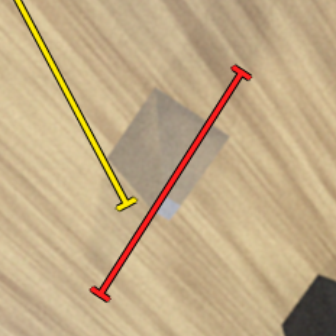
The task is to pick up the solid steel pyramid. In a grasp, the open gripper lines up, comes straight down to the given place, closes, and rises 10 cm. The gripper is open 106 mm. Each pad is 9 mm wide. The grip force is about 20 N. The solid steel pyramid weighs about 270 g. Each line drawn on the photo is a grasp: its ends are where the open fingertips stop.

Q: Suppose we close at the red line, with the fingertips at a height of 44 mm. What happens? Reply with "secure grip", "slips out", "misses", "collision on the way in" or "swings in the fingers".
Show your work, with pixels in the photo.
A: Open fingertips: [100, 294] and [241, 72]
Way in: clear.
The fingers overlap it by 10 mm from their tips.
Width at the pads: 13 mm
Once gripped, the pads press on it about 15° from head-on.
Weight: about 270 g
Center of mass: [167, 162], 2 mm horizontally from the middle of where it's gripped
The pads can hold that.
Answer: secure grip
